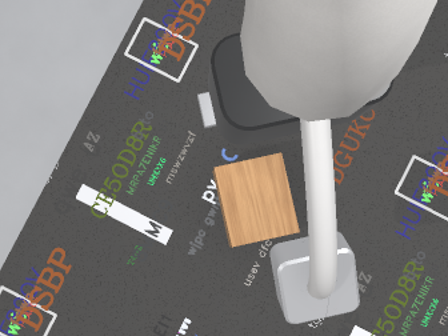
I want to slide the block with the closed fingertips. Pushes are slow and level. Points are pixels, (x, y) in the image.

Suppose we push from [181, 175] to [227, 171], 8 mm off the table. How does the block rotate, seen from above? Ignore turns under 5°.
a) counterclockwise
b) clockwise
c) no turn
b
